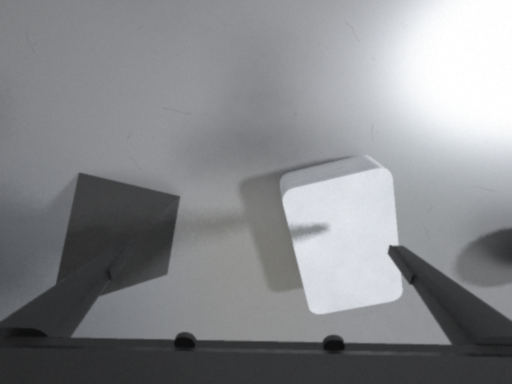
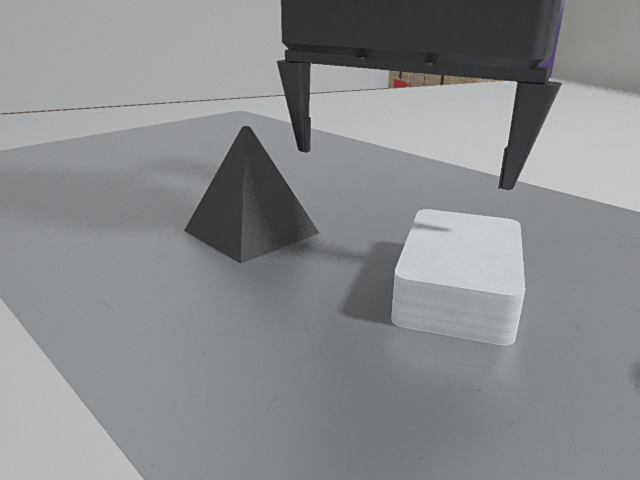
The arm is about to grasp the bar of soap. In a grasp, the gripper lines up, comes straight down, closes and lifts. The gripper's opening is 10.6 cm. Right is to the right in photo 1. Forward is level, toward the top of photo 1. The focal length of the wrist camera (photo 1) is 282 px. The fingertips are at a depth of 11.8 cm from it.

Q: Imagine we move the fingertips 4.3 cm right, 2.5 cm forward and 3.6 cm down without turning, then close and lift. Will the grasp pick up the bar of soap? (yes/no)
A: no

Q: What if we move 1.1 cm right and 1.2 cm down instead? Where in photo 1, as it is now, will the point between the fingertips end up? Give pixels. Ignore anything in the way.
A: (284, 232)

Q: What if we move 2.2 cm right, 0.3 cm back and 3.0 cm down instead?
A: (302, 221)
